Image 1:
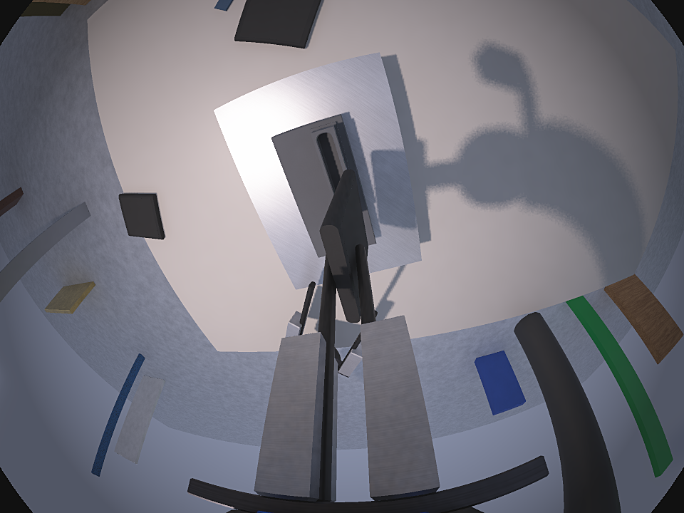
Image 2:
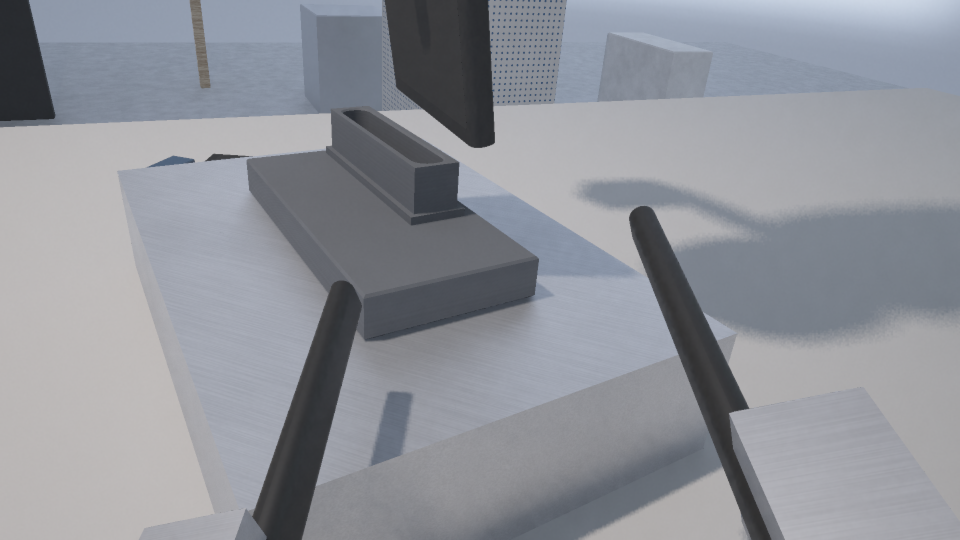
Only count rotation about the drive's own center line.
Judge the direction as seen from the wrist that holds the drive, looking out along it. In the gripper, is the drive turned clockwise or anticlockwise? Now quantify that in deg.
Clockwise, 5°

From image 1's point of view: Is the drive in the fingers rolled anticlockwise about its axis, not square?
No

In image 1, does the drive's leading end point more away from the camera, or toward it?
Away

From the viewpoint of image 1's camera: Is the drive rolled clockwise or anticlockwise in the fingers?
Clockwise
